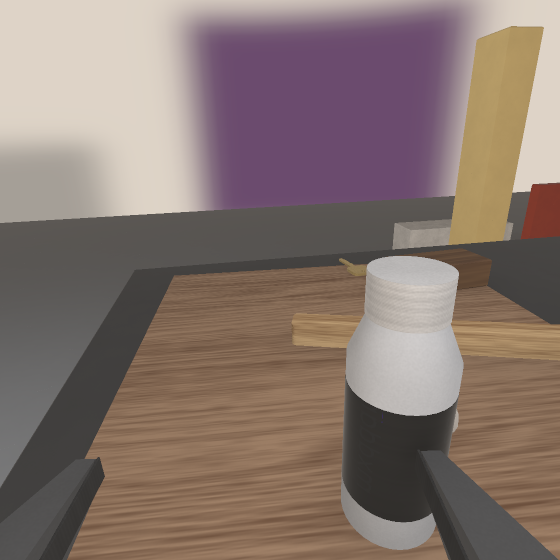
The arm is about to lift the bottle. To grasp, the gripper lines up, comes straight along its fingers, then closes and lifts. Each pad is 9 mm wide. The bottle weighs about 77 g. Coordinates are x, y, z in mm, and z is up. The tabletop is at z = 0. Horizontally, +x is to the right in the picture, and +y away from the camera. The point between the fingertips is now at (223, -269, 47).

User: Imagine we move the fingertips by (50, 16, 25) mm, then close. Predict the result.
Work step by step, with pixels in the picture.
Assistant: Open fingertips: (253, 370) and (555, 362)
Their height above the table: 72 mm
Way in: clear.
The fingers overlap it by 14 mm from their tips.
Width at the pads: 36 mm
Once gripped, the pads press on it about 20° from head-on.
Weight: about 77 g
Center of mass: (396, 412)
The pads can hold that.
Answer: It's held firmly, and lifts cleanly.
